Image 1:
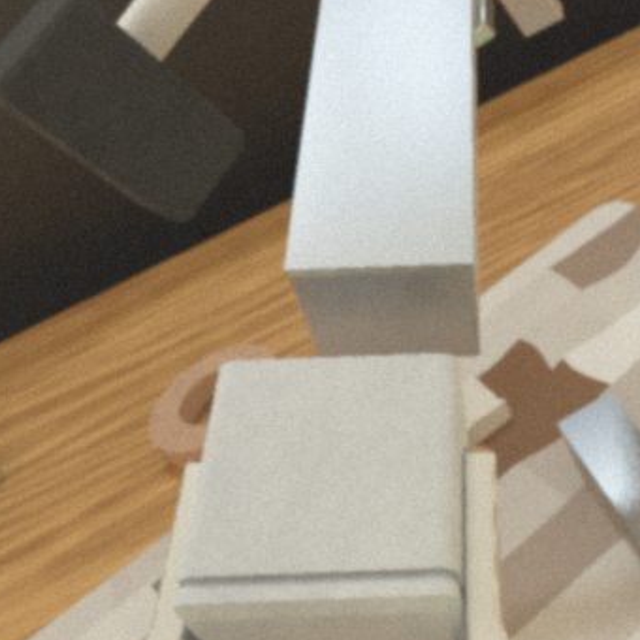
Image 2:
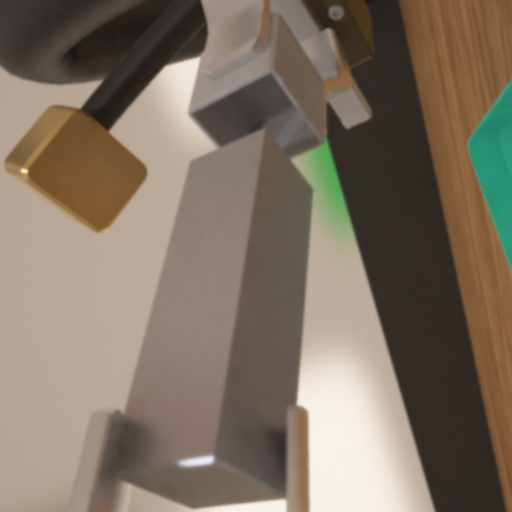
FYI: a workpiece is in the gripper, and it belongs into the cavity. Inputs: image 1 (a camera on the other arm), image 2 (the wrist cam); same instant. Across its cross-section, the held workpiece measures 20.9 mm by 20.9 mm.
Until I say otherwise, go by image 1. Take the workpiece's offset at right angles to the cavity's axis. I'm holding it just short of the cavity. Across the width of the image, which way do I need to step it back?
To the left.
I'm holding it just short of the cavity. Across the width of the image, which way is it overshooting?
To the right.
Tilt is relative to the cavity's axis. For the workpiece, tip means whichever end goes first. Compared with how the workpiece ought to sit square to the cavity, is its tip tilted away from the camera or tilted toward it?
Away from the camera
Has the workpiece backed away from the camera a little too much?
No
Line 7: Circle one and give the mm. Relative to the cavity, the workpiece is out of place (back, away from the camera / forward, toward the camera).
Forward, toward the camera, 3 mm
